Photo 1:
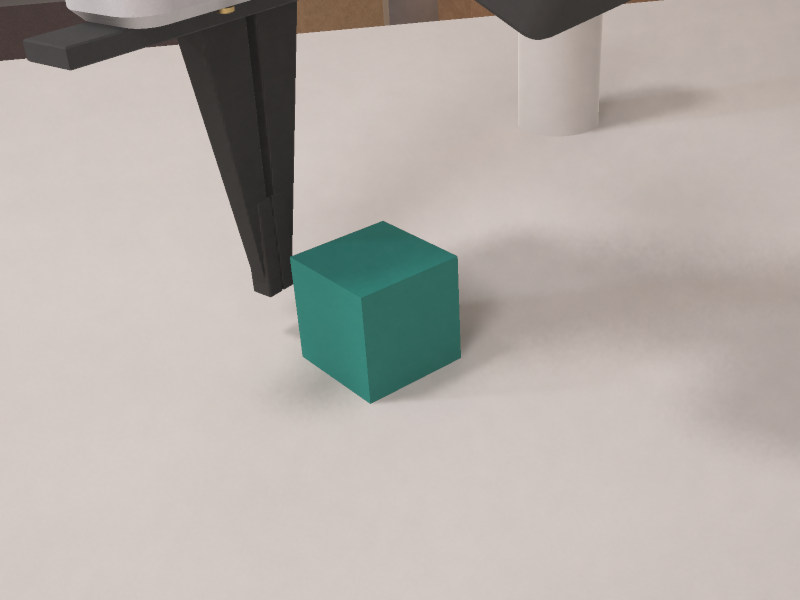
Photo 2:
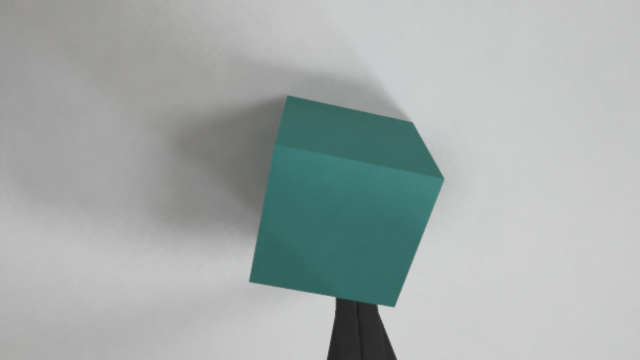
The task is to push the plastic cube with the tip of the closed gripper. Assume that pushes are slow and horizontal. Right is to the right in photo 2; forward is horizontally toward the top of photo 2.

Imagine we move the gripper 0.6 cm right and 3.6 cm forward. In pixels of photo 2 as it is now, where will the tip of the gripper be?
(380, 209)

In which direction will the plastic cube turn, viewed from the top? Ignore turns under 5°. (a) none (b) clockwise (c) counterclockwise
c

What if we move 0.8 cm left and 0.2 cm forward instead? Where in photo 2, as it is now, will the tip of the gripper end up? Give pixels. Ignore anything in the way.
(332, 300)

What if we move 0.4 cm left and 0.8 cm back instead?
(342, 325)

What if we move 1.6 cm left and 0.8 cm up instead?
(303, 325)
